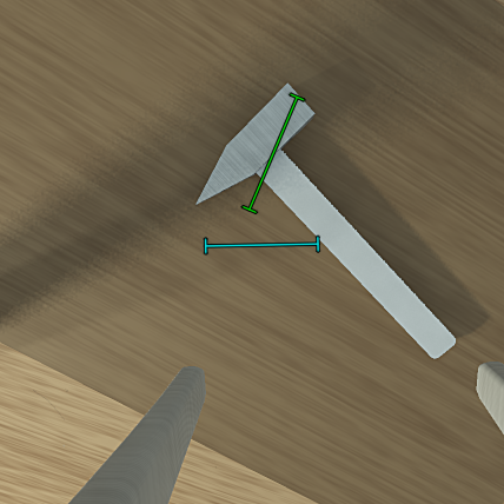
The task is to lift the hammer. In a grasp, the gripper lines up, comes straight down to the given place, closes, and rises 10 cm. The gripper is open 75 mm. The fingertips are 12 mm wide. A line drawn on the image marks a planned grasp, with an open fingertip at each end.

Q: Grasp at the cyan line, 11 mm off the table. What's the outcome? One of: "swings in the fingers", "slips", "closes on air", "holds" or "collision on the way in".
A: collision on the way in
